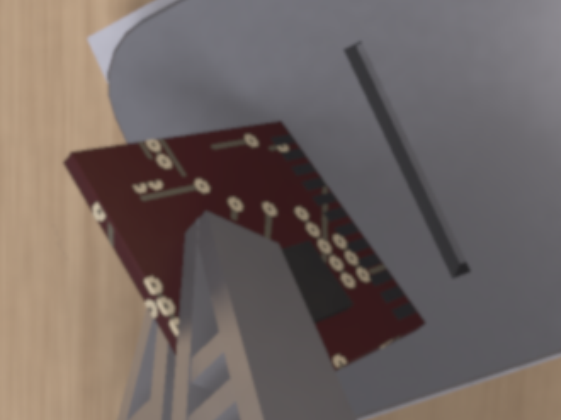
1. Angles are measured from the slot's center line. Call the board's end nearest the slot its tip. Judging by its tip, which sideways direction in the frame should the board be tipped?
Left

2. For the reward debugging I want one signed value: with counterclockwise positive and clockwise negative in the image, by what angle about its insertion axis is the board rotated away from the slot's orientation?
18°

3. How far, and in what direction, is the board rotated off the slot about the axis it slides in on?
18 degrees counterclockwise

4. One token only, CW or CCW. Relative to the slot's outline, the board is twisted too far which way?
CCW

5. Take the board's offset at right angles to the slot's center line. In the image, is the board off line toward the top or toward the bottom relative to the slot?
Toward the bottom

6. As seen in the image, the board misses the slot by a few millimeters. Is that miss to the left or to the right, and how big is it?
To the left, 5.6 mm

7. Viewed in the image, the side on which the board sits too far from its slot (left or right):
Left
